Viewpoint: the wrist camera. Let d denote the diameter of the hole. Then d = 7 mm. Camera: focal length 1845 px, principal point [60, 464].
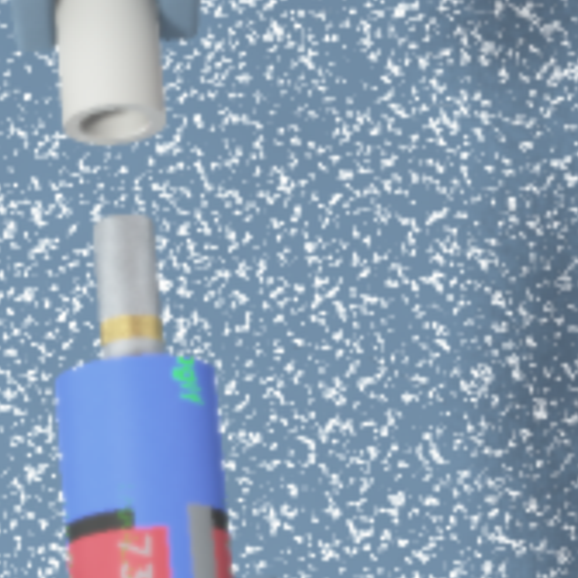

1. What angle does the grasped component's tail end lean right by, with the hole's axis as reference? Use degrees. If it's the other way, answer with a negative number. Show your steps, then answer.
Tip at [122, 224]
30 mm back along its center line: [146, 519]
If it were straight, that would be at [145, 520]
The difference has a component of 1.3 px right
At about 10.45 px/mm, that's 1.3 / 10.45 = 0.1 mm
Its tail end leans asin(0.1 / 30) = 0° that way
Final answer: 0
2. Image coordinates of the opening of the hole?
[114, 124]
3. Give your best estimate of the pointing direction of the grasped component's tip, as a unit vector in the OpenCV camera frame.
[-0.07, -0.97, 0.23]
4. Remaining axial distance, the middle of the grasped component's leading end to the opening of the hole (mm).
10.7 mm
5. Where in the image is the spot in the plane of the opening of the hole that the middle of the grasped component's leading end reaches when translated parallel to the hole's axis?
[115, 123]
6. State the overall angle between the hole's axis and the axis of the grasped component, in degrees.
0
